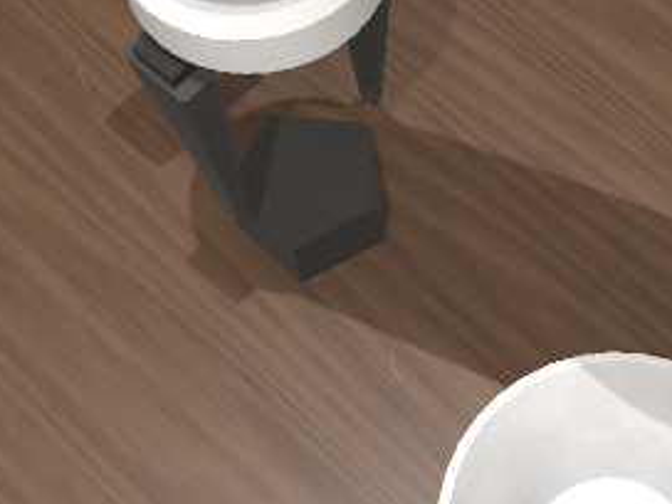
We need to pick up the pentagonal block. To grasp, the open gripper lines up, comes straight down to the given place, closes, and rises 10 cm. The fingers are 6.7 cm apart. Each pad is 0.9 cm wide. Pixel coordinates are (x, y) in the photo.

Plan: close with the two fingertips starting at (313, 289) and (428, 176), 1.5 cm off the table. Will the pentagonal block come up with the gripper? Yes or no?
No
